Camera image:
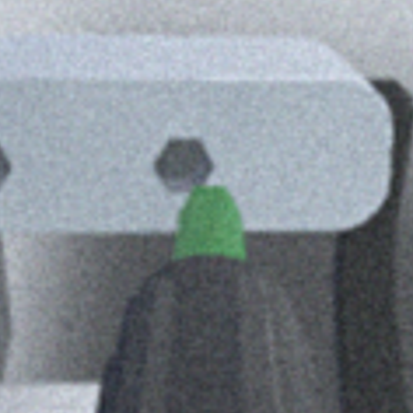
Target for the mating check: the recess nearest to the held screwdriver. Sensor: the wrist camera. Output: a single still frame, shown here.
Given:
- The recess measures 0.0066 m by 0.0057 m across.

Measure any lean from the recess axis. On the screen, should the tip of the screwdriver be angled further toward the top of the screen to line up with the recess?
Yes
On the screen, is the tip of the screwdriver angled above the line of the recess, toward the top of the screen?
No
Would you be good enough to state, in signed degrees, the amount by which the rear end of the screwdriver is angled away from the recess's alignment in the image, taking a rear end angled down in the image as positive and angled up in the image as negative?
-3.3°
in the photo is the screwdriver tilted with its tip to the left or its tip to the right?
right
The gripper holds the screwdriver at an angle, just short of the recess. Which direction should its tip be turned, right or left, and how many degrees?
Left, 7.8 degrees
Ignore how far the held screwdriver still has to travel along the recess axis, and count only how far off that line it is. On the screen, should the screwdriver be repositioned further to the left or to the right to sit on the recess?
It should be repositioned further to the left.
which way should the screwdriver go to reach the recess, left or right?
left
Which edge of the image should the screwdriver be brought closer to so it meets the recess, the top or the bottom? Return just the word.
top
